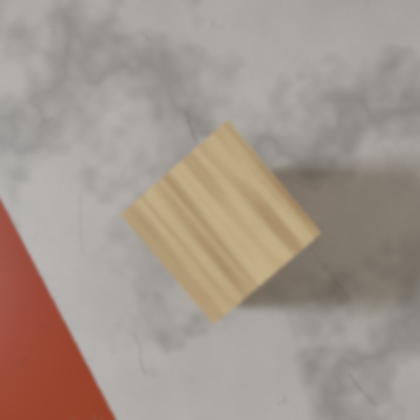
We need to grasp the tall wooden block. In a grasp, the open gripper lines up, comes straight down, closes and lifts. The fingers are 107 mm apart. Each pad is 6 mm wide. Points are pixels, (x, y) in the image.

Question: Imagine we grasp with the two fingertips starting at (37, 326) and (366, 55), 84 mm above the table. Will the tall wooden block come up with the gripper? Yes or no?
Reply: Yes
